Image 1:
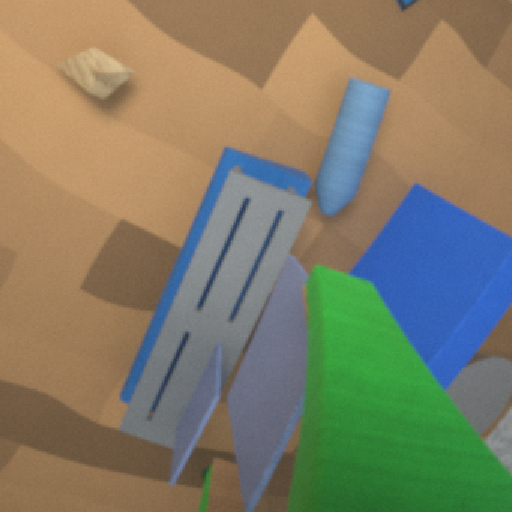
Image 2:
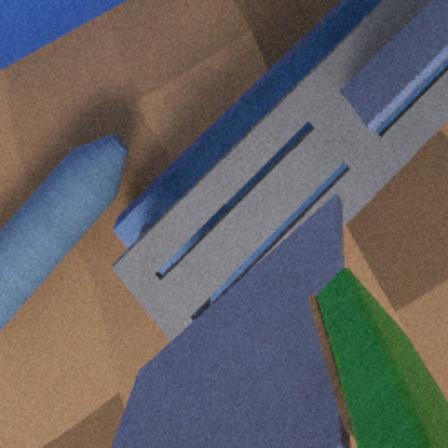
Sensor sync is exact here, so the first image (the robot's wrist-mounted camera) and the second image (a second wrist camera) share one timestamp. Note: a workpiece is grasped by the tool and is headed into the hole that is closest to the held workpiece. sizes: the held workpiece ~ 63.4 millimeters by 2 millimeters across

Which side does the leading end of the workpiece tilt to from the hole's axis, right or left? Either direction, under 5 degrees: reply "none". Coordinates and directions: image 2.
right
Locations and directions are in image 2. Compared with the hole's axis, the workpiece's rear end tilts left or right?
left
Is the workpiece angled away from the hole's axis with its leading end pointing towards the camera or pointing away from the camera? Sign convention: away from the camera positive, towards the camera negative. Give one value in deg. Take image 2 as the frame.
-6.6
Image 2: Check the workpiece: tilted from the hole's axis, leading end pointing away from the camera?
no
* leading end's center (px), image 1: [259, 329]
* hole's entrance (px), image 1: [255, 269]
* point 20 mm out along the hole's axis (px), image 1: [256, 287]
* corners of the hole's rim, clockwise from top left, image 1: [278, 209], [284, 211], [232, 323], [227, 321]
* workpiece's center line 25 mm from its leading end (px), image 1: [267, 354]
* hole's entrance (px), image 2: [236, 199]
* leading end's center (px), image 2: [239, 285]
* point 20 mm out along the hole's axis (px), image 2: [236, 224]
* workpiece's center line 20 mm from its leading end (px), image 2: [228, 341]
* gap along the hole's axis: 57.4 mm
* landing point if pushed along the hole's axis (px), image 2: [236, 200]
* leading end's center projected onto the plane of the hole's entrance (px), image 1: [254, 268]
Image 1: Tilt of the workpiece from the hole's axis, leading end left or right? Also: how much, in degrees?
4.5 degrees left
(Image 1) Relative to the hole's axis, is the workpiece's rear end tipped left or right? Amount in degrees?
4.5 degrees right
